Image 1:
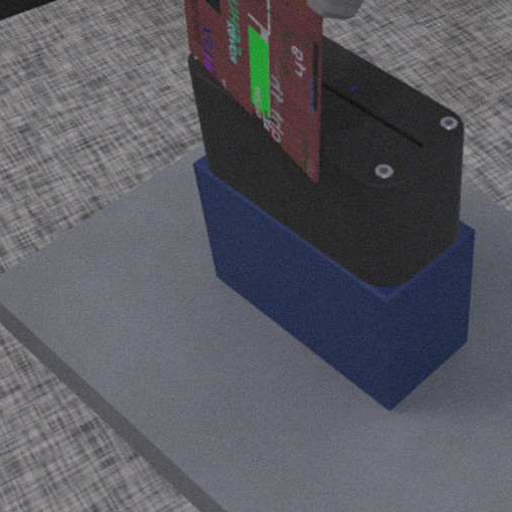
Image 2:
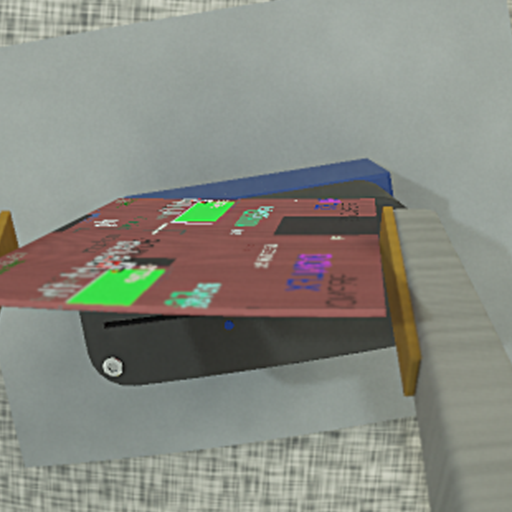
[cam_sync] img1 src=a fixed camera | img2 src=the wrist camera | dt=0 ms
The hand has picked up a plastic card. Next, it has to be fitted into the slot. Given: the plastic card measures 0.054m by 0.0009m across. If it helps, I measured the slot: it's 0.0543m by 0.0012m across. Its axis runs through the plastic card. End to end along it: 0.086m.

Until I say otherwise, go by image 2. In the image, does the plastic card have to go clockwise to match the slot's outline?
No.

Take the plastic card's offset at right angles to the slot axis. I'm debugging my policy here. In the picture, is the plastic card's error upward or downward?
Upward

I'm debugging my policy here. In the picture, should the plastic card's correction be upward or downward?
Downward

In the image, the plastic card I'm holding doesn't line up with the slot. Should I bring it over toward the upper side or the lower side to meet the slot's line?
lower

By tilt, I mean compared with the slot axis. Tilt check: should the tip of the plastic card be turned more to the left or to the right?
left

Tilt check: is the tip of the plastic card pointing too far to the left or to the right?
right

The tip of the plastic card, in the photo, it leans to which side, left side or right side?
right

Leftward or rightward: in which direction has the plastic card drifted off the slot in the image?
Rightward

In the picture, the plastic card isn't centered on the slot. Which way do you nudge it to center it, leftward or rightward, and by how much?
Leftward, 4.2 mm
